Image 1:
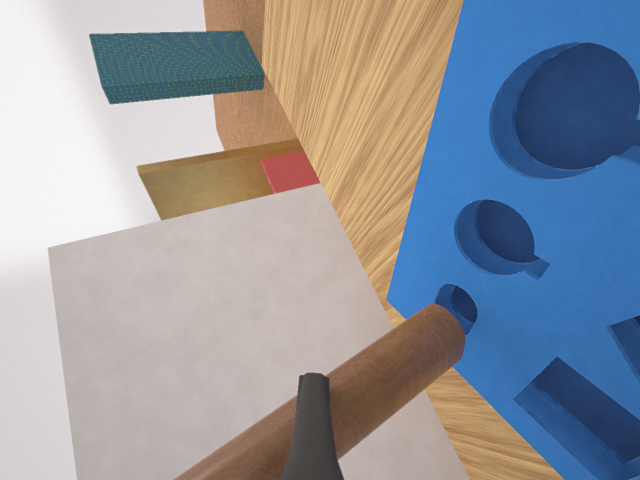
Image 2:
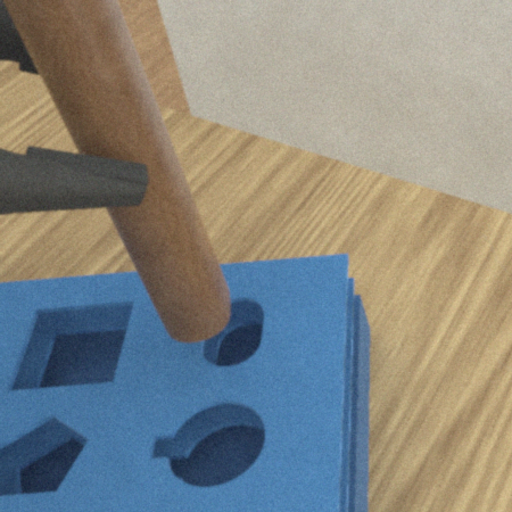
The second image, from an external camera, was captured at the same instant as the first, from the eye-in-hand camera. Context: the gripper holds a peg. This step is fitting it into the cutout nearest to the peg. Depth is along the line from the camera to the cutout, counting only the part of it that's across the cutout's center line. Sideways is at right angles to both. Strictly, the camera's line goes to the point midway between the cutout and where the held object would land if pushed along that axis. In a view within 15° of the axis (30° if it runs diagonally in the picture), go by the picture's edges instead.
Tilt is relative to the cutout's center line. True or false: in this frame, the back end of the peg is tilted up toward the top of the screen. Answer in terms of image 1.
False
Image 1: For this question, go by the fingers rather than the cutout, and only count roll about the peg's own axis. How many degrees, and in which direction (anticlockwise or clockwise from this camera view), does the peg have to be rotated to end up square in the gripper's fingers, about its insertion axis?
3°, anticlockwise
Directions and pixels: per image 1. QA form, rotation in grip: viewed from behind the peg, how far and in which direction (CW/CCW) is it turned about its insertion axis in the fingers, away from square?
3° CW
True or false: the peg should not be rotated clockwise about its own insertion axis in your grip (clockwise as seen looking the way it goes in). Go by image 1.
True
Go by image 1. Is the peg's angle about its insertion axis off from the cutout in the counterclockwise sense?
Yes.
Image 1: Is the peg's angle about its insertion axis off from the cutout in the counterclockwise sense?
Yes.
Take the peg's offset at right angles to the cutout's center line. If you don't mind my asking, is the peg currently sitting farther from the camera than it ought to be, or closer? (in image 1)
closer
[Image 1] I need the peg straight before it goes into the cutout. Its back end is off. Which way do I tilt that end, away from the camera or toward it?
Toward the camera.
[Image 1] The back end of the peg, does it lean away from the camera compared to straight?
Yes
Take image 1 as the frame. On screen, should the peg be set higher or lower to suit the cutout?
higher
